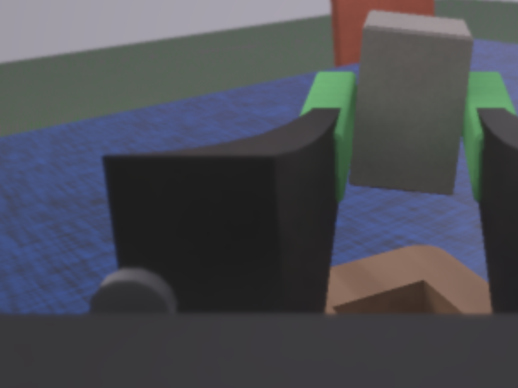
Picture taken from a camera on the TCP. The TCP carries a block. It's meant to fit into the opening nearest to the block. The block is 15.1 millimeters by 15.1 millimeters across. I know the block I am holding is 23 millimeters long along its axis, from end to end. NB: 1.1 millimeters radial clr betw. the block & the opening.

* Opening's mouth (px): (402, 316)
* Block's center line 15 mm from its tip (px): (411, 78)
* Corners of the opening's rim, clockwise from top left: (331, 307), (423, 279), (478, 325), (376, 360)
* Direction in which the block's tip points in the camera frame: [-0.11, 0.96, 0.25]
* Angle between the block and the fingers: 94 deg
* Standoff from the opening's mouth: 23.3 mm
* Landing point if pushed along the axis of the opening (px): (407, 310)
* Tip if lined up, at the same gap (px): (395, 177)
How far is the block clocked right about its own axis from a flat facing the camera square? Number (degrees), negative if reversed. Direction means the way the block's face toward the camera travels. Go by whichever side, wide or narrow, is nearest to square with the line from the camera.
2
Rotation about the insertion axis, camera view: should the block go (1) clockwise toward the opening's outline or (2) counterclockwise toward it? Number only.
2
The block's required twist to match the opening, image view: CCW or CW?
CCW
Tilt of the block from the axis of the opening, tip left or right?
Left
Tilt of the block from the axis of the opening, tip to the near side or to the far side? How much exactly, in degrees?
Far side, 1 deg
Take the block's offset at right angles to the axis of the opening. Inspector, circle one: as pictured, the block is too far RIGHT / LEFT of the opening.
Right
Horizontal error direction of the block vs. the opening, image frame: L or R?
R
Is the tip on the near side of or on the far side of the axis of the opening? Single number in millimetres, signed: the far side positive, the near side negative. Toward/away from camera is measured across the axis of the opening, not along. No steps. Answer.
1.6
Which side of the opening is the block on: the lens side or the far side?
the far side
